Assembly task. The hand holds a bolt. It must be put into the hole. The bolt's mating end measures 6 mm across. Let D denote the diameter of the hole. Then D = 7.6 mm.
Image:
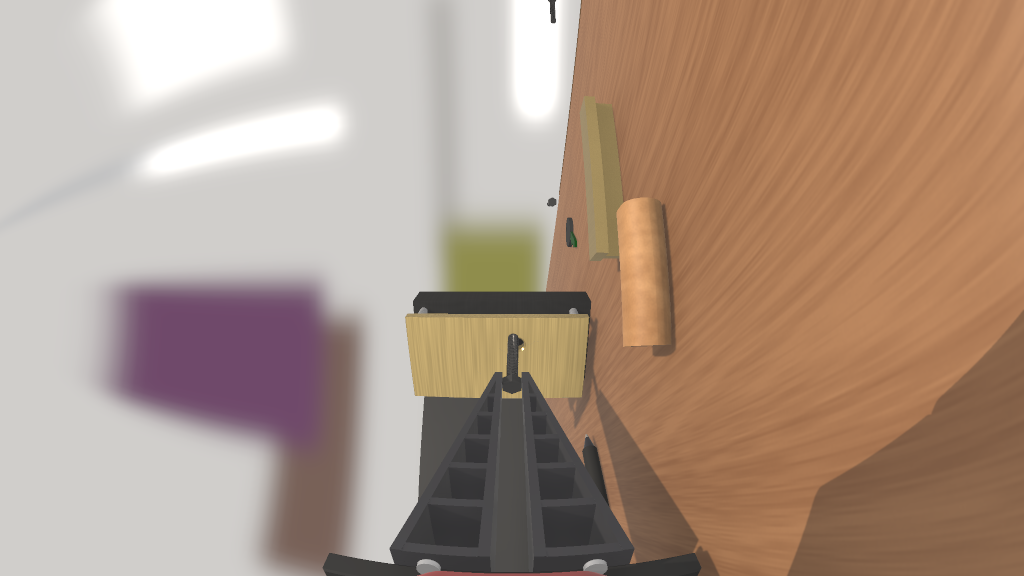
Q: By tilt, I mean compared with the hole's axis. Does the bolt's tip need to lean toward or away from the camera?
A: It needs to lean away from the camera.
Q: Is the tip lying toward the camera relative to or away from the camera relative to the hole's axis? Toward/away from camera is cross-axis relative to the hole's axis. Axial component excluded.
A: Toward
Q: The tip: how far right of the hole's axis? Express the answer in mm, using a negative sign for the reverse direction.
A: -2
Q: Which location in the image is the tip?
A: (513, 337)
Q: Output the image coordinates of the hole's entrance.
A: (517, 344)
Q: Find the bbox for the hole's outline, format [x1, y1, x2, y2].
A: [511, 338, 524, 350]
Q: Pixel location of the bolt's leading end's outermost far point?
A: (513, 341)
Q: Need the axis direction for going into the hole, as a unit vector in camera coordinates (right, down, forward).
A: [0.00, -0.31, 0.95]
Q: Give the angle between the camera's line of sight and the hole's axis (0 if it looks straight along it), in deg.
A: 26°
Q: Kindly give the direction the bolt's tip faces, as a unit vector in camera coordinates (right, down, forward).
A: [0.02, -0.54, 0.84]
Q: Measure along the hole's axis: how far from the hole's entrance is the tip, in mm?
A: 3 mm
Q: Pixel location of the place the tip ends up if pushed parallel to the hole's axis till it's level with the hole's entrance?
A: (513, 335)
